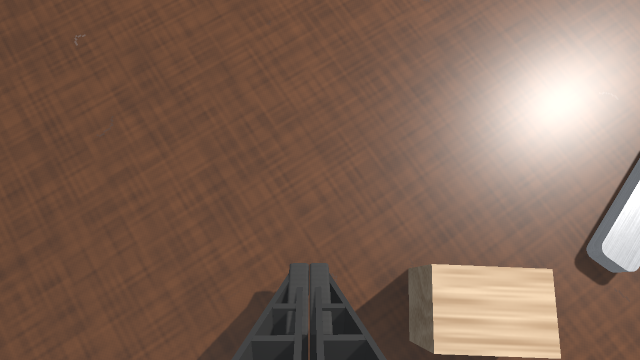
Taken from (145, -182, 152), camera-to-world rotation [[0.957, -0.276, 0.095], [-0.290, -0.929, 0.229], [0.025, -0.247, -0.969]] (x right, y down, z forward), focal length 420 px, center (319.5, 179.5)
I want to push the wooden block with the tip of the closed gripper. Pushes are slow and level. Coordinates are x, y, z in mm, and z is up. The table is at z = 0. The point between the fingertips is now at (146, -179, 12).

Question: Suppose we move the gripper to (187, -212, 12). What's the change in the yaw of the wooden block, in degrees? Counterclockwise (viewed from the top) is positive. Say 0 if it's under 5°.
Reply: 51
